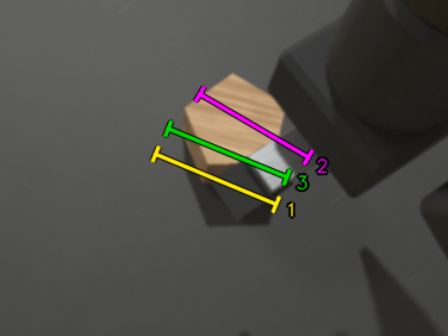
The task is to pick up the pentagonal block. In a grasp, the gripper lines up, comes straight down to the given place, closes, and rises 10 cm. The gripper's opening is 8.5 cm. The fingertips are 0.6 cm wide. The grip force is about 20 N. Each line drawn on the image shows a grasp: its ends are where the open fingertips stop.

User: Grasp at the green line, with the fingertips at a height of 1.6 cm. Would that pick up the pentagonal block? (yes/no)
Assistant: yes
